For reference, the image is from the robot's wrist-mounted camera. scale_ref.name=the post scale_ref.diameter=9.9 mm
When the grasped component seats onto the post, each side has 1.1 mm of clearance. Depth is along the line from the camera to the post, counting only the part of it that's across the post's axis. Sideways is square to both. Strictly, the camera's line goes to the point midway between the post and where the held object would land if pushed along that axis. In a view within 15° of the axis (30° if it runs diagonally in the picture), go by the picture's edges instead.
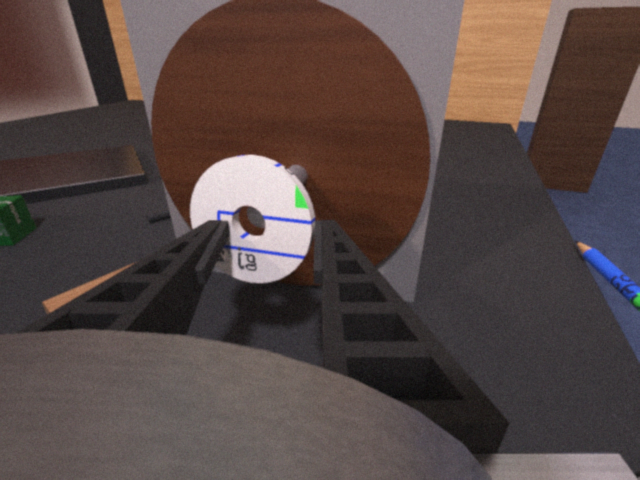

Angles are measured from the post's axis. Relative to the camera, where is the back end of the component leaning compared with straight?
Toward the camera
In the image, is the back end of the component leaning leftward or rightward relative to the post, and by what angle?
Leftward, 7.0°
